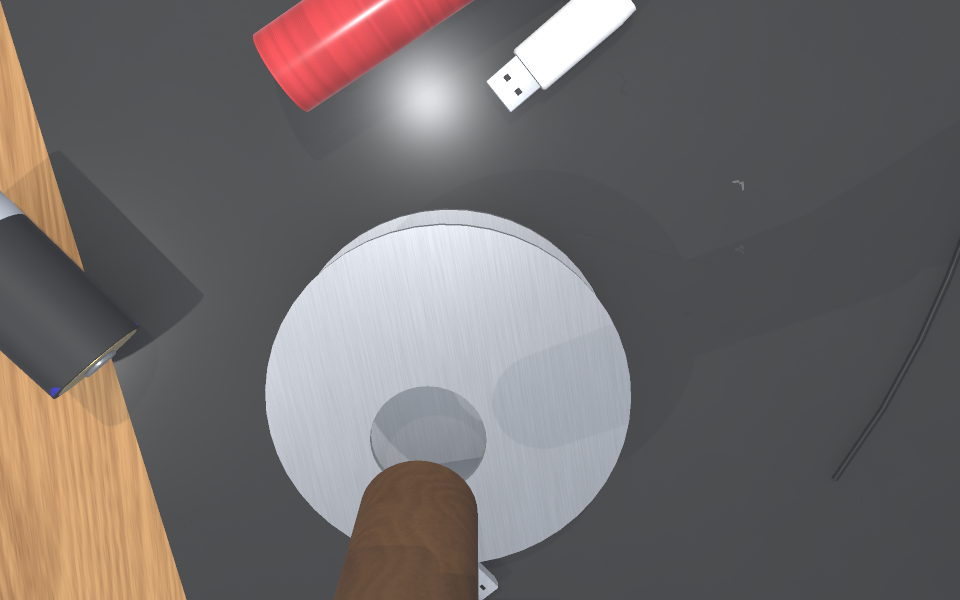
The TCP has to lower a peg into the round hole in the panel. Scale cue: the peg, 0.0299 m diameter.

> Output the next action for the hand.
It's lined up and straight, so guide it straight in.
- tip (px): x=418, y=513
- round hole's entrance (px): x=428, y=440
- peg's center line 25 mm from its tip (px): x=410, y=575
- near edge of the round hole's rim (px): x=435, y=386
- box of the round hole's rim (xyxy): [370, 386, 486, 492]
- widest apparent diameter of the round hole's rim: 116 px
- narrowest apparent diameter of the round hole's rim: 105 px
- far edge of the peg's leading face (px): x=412, y=564
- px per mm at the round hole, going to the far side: 3.0
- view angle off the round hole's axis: 26 degrees
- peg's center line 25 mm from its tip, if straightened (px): x=410, y=575
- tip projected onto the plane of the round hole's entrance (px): x=428, y=442
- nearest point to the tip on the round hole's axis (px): x=418, y=511
